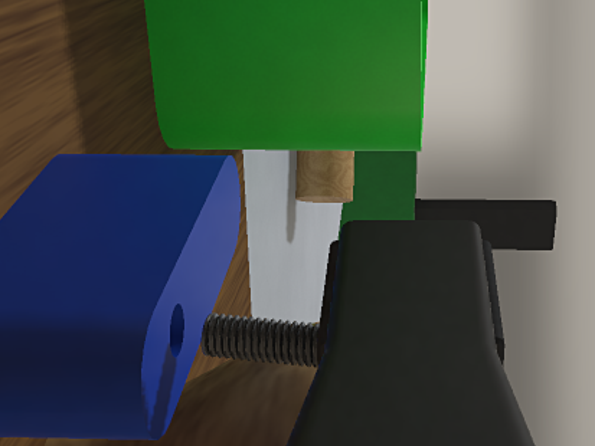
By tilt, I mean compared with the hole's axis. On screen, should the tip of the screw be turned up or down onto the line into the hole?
down
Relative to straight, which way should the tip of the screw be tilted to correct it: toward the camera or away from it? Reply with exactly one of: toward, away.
toward
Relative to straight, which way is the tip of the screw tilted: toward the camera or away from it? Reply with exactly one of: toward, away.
away
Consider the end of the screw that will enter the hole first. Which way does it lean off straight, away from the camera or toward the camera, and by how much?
Away from the camera, 5°
